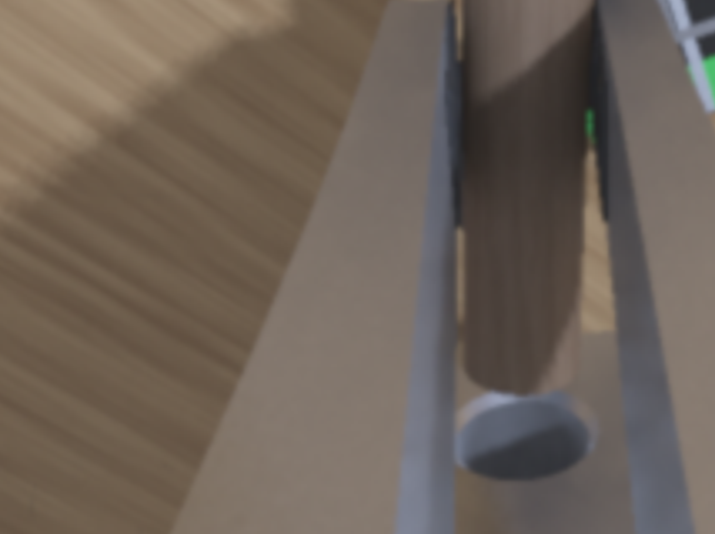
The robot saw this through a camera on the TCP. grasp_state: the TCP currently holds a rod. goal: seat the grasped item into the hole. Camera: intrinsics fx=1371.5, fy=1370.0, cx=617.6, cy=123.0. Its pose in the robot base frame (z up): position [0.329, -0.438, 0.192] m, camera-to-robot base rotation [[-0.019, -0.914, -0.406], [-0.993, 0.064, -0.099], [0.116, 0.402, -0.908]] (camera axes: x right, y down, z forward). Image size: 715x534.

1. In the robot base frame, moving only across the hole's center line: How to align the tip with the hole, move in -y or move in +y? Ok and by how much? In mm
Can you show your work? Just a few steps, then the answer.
Move right ≈ -0.4 mm, along [0.00, -1.00, 0.02]
Move away from the camera ≈ 1.1 mm, along [0.00, -0.02, -1.00]
y: -0.4 × -1.0 + 1.1 × -0.02 = 0.4 mm
Final answer: +y, 0.4 mm
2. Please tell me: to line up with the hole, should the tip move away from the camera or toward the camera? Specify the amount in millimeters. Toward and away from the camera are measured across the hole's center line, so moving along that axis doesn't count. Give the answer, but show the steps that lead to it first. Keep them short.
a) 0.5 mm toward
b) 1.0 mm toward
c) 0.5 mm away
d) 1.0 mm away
Tip at [521, 362], hole at [522, 431]
Gap along the axis ≈ 11.2 mm
Pushed straight in, it lands at [525, 436]
Its miss has a component of 5.0 px toward the camera
Scale that way ≈ 4.79 px/mm
Offset = 5.0 / 4.79 = 1.0 mm
Final answer: d
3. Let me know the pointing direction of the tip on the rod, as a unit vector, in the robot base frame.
[-1.00, 0.06, 0.00]
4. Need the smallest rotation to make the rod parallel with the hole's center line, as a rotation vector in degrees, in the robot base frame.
[0, 0, 3]
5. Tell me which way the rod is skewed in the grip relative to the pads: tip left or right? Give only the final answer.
left
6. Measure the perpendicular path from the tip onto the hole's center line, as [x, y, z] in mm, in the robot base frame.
[0.0, 0.4, -1.1]
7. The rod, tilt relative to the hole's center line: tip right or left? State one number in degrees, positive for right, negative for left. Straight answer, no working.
-3
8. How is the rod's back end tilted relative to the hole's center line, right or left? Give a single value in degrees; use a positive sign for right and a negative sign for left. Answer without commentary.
+3
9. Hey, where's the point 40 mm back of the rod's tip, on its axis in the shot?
[526, 60]
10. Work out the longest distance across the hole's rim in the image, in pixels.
134 px
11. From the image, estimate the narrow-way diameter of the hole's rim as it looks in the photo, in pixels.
81 px
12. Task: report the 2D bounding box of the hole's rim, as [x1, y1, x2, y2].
[455, 392, 589, 474]
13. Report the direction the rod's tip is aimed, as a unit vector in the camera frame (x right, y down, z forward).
[-0.04, 0.91, 0.40]
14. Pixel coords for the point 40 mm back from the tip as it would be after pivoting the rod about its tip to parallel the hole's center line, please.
[504, 61]
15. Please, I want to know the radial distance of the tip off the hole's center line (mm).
1.1 mm
